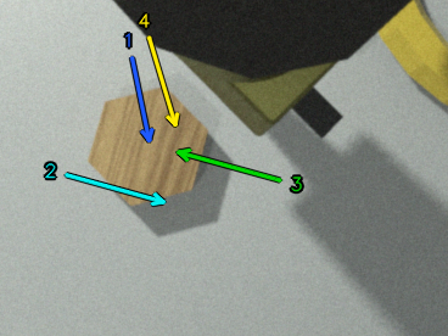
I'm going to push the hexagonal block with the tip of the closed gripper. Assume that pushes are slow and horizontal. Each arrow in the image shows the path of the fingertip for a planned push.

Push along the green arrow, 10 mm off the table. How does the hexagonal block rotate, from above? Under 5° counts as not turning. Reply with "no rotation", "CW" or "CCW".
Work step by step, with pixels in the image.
The push goes from (279, 180) to (178, 152).
In the image, it goes mostly left.
The center of mass is at (149, 146).
The push's line passes through the center of mass.
Pushing left, through the center of mass, slides it with almost no turn.
Answer: no rotation
